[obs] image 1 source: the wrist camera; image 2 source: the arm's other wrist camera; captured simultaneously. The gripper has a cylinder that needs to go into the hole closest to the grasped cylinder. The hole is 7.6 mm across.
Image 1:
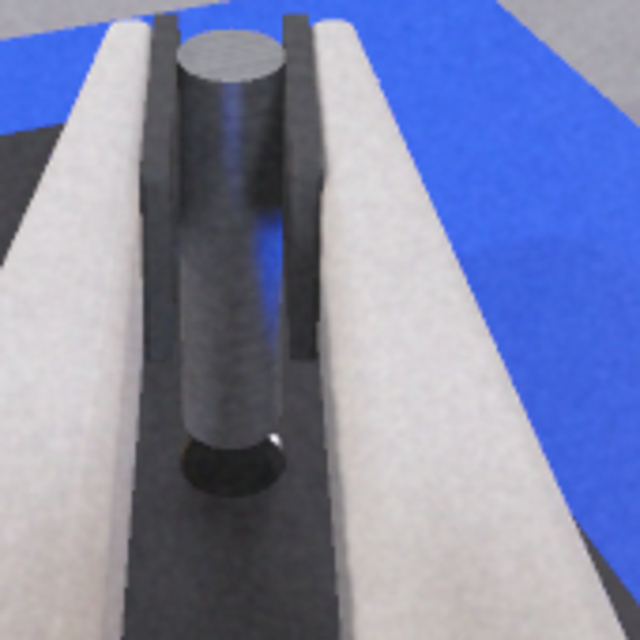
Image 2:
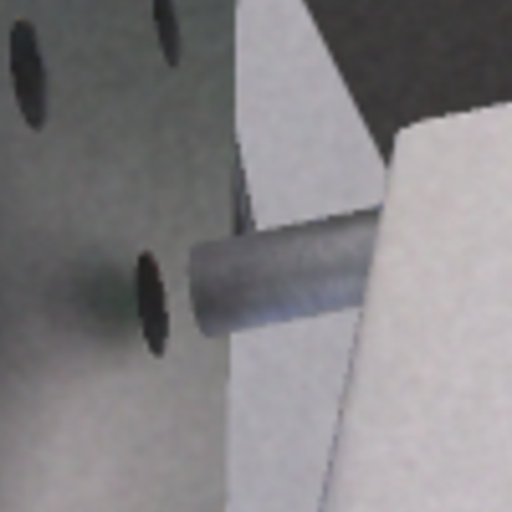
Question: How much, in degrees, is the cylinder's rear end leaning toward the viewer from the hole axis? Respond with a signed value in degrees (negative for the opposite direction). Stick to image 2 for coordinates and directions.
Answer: 0
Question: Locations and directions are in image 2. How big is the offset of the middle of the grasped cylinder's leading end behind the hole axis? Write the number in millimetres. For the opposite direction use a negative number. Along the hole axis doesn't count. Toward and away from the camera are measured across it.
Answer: +0.1
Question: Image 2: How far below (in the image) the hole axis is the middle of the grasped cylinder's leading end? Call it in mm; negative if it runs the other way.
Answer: -0.2
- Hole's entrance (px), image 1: (232, 458)
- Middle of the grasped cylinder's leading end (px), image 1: (231, 415)
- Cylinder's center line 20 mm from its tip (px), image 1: (231, 189)
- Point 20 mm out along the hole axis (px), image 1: (232, 239)
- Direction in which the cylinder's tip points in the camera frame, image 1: [0.00, 0.90, 0.43]
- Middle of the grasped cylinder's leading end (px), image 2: (201, 291)
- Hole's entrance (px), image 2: (152, 303)
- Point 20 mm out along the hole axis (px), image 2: (397, 252)
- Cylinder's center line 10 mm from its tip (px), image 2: (323, 265)
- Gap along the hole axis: 4.0 mm
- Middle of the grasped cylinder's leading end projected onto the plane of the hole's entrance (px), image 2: (152, 301)
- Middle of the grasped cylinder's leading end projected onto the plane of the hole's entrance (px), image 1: (231, 456)
